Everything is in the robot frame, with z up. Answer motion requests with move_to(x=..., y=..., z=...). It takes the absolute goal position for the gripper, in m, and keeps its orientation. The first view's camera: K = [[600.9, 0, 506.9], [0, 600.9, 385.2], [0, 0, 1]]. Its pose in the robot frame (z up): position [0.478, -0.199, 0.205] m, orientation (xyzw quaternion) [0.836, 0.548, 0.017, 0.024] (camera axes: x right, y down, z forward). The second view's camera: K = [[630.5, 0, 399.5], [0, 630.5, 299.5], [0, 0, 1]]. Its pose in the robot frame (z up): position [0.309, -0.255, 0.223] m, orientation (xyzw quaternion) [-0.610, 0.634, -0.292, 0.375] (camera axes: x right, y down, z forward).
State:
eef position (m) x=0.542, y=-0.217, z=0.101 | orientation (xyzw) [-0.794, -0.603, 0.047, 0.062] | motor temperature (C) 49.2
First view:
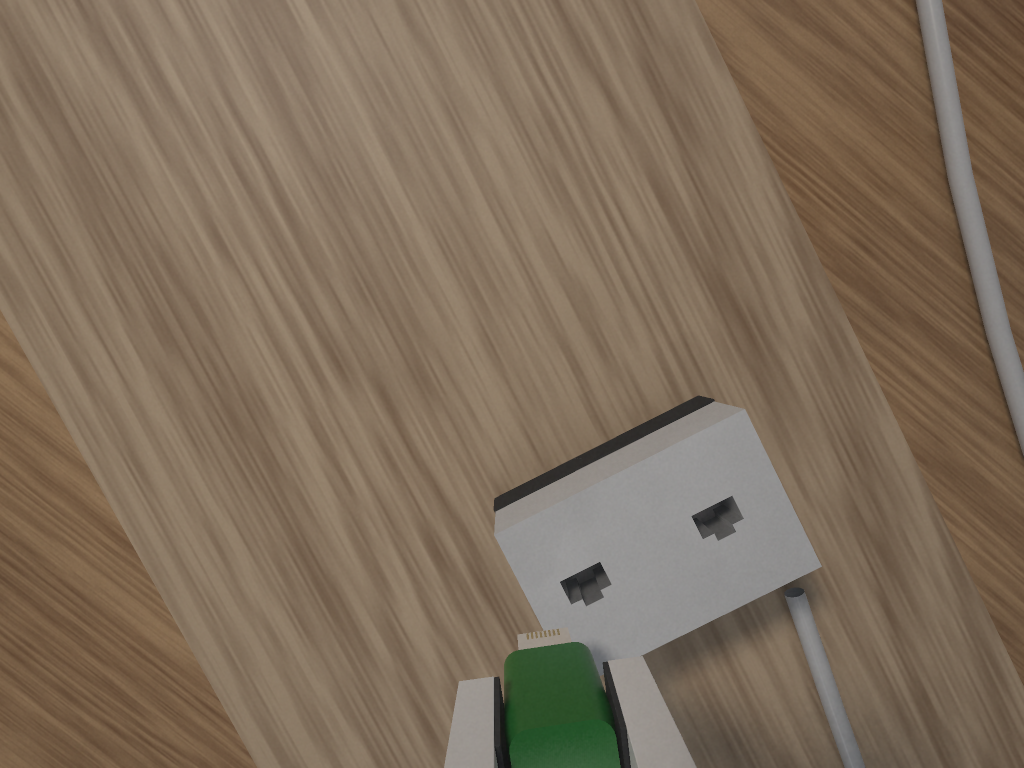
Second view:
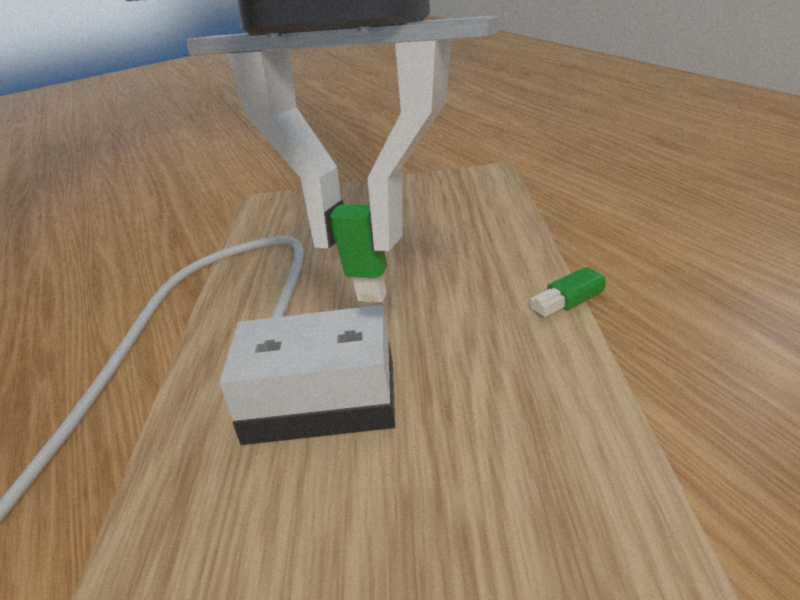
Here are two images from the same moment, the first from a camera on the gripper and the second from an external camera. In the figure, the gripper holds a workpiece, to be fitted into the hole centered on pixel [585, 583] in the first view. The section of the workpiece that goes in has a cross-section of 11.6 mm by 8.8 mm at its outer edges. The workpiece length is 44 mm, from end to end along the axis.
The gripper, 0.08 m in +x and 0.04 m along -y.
move_to(x=0.622, y=-0.257, z=0.101)
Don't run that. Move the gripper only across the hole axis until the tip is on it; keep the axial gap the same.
move_to(x=0.541, y=-0.203, z=0.101)
